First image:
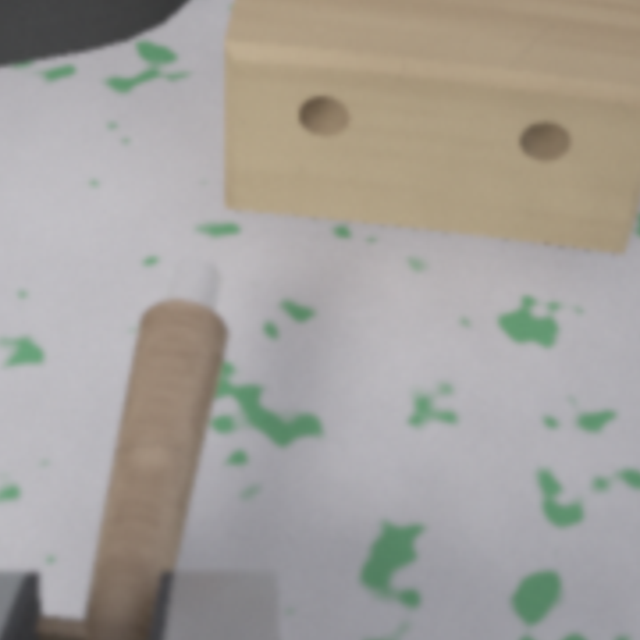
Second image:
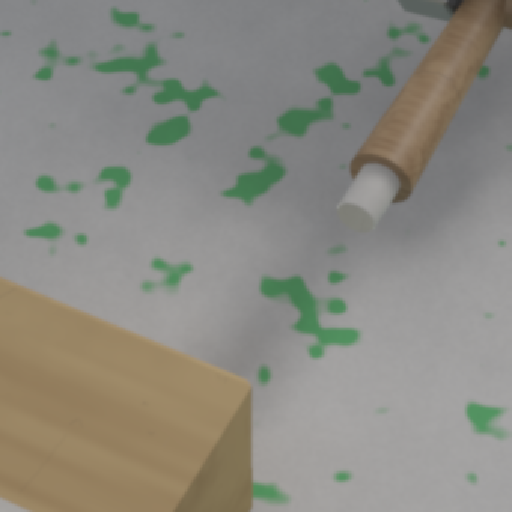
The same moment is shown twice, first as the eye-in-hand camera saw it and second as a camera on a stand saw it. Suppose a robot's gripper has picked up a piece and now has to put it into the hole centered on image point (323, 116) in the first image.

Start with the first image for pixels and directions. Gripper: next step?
Shift the piece 0.011 m right and 0.002 m away from the camera. Then guide it straight in.
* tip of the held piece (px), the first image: (195, 275)
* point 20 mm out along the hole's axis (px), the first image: (306, 230)
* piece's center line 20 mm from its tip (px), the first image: (162, 430)
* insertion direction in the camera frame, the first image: [0.13, -0.84, 0.53]
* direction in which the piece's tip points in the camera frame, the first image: [0.13, -0.84, 0.53]
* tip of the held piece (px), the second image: (355, 218)
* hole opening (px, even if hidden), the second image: (171, 381)
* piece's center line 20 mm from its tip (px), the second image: (420, 115)
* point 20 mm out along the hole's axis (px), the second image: (244, 269)
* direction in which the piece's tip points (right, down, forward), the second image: [-0.51, 0.69, -0.52]
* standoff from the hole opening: 0.032 m
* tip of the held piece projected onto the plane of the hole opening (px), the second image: (243, 397)
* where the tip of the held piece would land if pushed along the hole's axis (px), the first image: (238, 87)

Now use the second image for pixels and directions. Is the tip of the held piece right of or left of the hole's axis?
right
